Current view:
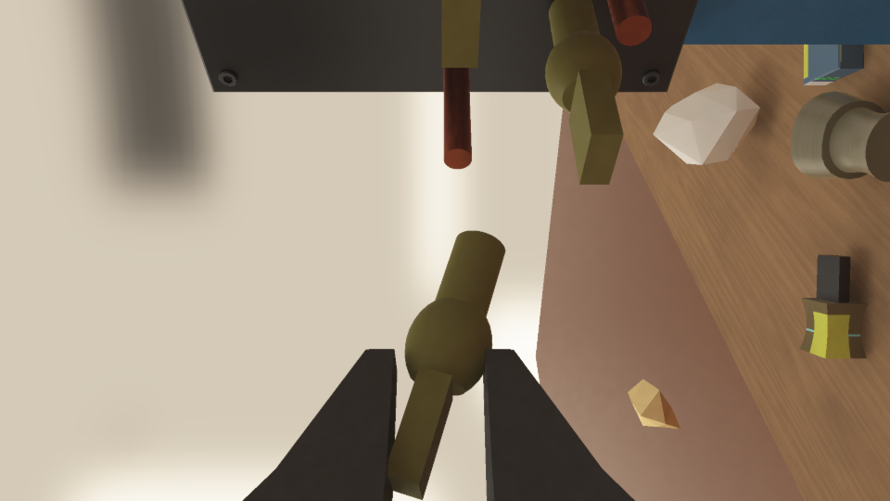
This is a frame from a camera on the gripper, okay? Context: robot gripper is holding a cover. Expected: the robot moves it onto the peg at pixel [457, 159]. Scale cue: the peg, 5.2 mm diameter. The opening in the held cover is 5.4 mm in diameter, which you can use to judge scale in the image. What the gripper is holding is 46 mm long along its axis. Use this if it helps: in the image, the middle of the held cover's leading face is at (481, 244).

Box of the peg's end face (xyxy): [443, 149, 472, 169]
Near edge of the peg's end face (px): (457, 148)
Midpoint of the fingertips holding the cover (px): (440, 359)
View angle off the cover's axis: 60 degrees
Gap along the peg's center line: 8 mm
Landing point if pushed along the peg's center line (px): (479, 213)
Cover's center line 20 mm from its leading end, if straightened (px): (484, 336)

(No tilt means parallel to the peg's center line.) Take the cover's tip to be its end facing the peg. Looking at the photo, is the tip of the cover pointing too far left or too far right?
It's pointing too far right.

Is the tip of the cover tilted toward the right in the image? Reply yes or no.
yes

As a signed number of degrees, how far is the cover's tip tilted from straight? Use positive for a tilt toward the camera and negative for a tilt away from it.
+6°

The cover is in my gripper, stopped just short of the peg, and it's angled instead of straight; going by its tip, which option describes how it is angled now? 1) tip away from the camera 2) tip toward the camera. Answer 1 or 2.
2

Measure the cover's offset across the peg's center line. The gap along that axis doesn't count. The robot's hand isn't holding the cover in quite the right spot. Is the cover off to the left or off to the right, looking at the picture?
It's off to the right.

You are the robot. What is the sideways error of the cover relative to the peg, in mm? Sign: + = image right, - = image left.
+4 mm

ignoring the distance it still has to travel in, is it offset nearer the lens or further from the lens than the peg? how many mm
further from the lens, 15 mm

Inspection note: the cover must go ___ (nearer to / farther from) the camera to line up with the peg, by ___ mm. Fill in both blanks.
Nearer to, 15 mm
